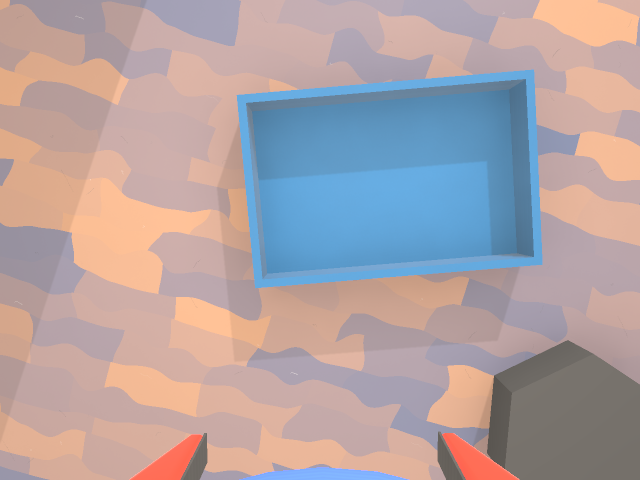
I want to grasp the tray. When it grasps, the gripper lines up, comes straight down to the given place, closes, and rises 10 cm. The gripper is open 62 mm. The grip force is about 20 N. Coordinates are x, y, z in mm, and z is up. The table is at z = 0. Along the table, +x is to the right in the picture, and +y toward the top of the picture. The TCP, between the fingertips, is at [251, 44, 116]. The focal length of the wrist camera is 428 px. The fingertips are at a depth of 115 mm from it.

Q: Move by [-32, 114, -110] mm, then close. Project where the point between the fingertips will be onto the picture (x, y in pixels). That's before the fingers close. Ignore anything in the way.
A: [257, 108]

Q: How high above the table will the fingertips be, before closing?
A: 5 mm

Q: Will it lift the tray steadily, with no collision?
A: No.
